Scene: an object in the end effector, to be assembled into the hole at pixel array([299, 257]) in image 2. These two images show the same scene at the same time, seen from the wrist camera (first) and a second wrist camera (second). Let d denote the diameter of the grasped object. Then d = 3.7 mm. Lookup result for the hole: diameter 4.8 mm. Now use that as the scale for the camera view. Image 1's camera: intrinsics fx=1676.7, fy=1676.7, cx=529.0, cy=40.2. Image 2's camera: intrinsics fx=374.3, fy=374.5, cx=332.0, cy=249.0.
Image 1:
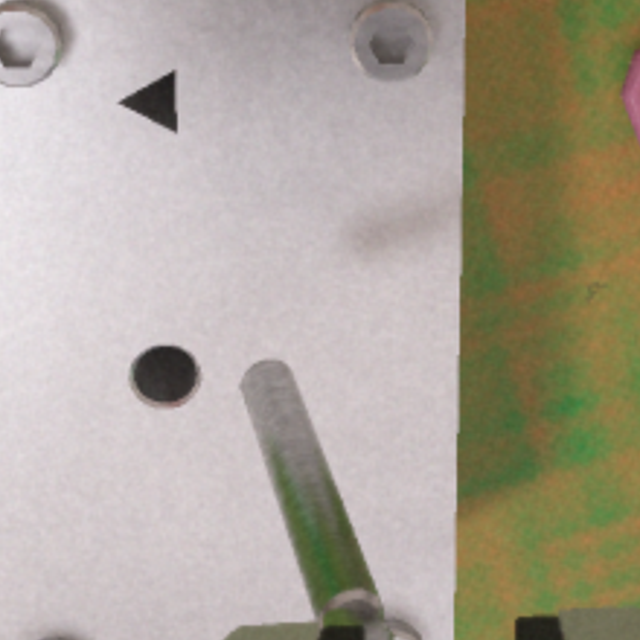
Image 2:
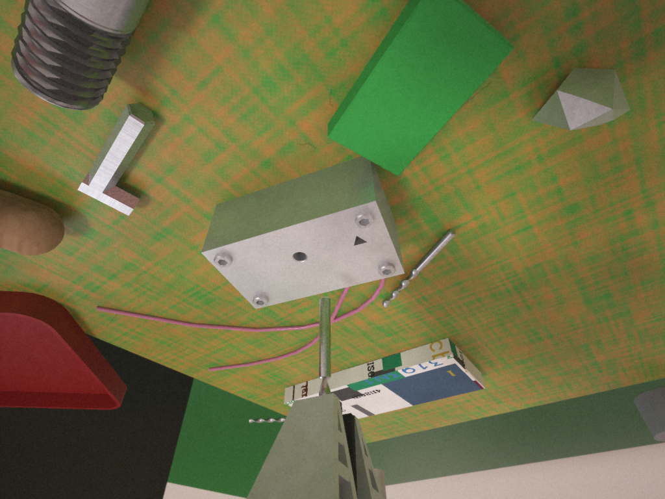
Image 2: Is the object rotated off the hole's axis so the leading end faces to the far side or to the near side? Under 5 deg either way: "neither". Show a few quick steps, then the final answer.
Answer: If it were straight, the object would be seen about 55° from end-on
It's seen about 66° from end-on
Its back end leans 66 - 55 = 11° to the far side, so its leading end points to the near side
So: Near side
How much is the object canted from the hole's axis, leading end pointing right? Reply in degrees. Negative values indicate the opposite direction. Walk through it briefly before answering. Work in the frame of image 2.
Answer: Leading end at [324, 298]
20 mm back along its center line: [325, 358]
If it were straight, that would be at [324, 353]
The difference has a component of 1.4 px right
At about 3.29 px/mm, that's 1.4 / 3.29 = 0.4 mm
Its back end leans asin(0.4 / 20) = 1° that way, so its leading end points left
So: -1
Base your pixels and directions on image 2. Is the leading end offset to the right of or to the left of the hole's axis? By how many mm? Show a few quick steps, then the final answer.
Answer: Leading end at [324, 298], hole at [299, 257]
Gap along the axis ≈ 14.1 mm
Pushed straight in, it lands at [325, 266]
Its miss has a component of 25.8 px right
Scale that way ≈ 2.81 px/mm
Offset = 25.8 / 2.81 = 9.2 mm
So: Right, 9.2 mm
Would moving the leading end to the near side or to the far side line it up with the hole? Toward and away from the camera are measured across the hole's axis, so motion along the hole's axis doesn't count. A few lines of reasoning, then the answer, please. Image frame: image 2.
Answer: Image 2: leading end at [324, 298], hole at [299, 257]
Image 1: leading end at [266, 380], hole at [165, 376]
Let g be the gap along the axis, d the offset away from image 2's camera, and s the offset to the right in image 2
s ≈ 9.2 mm
In image 2 it looks 13.2 mm out along the axis: 0.75 g + 0.66 d - 0.03 s = 13.2
In image 1 it looks 6.7 mm across the axis (right is positive): 0.96 d + 0.27 s = 6.7
Solving: g = 14.1 mm, d = 4.4 mm
So: Near side
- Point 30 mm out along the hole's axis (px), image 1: [129, 607]
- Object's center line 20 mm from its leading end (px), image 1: [328, 555]
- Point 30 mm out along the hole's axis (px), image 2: [294, 332]
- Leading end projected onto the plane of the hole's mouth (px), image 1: [269, 295]
